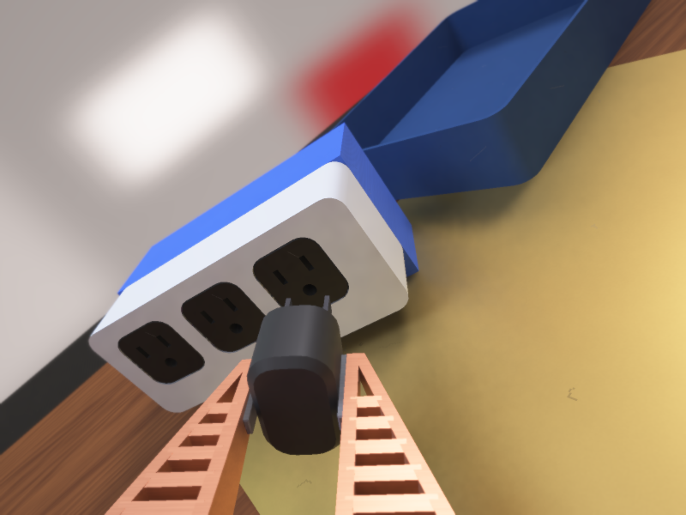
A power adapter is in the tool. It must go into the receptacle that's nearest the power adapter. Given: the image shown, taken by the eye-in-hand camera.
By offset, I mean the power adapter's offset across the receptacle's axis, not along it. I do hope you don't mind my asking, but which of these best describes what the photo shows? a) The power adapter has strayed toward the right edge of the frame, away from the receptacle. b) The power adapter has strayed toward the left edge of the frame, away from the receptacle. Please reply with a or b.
a
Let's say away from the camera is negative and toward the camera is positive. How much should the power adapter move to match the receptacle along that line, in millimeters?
-7 mm
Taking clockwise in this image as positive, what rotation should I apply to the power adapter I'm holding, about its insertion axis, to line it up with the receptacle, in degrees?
-27°
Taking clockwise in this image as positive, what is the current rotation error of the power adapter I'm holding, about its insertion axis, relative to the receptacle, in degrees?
+27°
